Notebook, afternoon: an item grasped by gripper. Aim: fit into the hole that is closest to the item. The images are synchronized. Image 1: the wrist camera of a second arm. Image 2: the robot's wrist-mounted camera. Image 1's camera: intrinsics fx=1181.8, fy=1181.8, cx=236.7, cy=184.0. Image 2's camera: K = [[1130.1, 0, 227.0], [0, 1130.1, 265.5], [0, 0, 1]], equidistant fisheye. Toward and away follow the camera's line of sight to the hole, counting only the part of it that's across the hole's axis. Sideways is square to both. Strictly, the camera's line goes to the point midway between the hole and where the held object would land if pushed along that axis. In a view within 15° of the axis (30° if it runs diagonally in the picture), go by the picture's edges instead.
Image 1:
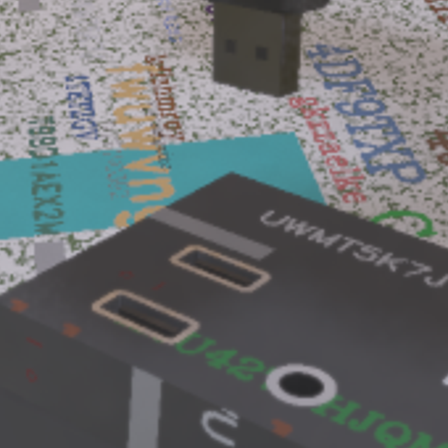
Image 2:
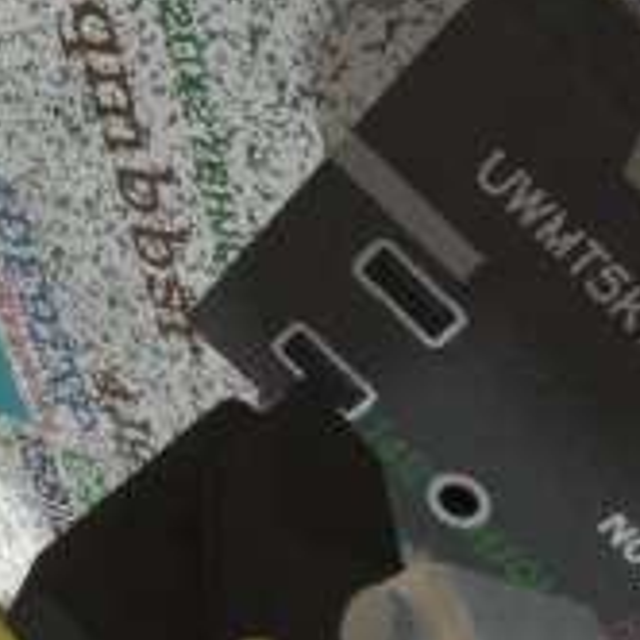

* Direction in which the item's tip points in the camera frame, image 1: [-0.03, 0.94, 0.34]
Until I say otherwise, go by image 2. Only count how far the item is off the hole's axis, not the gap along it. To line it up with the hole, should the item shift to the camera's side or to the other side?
the other side
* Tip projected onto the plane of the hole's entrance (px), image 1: (236, 267)
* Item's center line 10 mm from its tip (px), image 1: (257, 16)
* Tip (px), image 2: (333, 428)
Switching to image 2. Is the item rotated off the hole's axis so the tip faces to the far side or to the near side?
Far side
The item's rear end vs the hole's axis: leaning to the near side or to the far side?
Near side
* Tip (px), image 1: (254, 87)
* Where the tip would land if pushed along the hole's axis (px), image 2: (429, 295)
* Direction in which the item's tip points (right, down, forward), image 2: [0.51, -0.36, 0.78]
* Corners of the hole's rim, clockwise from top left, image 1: (176, 260), (195, 248), (264, 276), (246, 288)
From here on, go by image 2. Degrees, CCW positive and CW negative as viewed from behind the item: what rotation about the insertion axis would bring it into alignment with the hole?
5°
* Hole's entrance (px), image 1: (220, 268)
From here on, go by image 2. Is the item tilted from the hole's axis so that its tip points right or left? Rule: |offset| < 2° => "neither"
Right
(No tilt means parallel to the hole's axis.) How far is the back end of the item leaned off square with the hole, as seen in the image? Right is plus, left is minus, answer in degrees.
-5°
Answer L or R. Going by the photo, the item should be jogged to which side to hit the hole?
L
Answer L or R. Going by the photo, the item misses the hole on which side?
R
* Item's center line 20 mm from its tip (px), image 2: (229, 536)
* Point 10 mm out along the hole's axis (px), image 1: (225, 207)
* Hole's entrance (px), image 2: (409, 293)
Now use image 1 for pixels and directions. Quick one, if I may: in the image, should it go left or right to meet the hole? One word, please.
left
